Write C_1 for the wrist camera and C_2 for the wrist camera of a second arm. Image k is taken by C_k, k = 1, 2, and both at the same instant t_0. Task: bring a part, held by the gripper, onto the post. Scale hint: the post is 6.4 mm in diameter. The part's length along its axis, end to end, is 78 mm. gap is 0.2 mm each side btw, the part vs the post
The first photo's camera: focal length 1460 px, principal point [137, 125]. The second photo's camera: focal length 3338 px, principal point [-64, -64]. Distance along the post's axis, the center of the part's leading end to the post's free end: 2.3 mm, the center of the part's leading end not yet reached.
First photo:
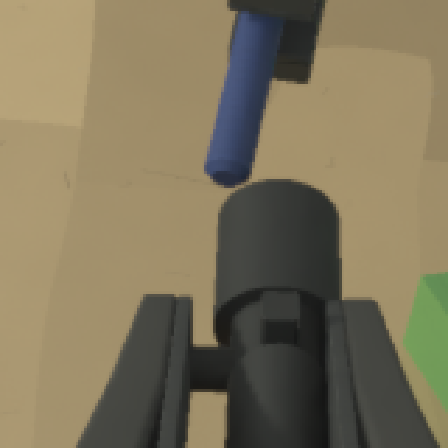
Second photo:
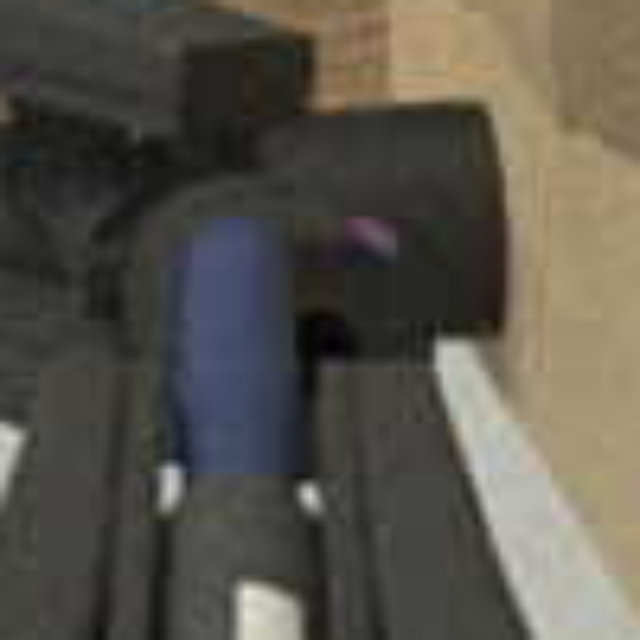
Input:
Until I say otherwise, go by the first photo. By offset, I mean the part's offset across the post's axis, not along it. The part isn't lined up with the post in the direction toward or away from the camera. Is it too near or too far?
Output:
Too far
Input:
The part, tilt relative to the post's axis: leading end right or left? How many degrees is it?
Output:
7° left
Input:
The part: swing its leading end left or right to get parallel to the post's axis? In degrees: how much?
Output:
7° right
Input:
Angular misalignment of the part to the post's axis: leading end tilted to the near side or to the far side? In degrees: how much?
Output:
14° to the far side
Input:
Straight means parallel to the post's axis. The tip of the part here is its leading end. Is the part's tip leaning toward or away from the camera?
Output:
It's leaning away from the camera.
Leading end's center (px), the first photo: [278, 220]
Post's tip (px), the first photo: [226, 179]
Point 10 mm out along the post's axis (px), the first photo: [211, 242]
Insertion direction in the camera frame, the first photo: [0.22, -0.81, 0.54]
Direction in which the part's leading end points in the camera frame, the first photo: [0.08, -0.67, 0.73]
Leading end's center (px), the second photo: [312, 360]
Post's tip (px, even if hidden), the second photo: [240, 260]
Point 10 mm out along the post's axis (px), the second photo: [240, 201]
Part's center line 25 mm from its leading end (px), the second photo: [221, 268]
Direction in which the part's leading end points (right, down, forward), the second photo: [0.15, 0.13, -0.98]
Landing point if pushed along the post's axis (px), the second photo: [313, 376]
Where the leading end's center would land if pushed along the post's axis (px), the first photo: [281, 205]
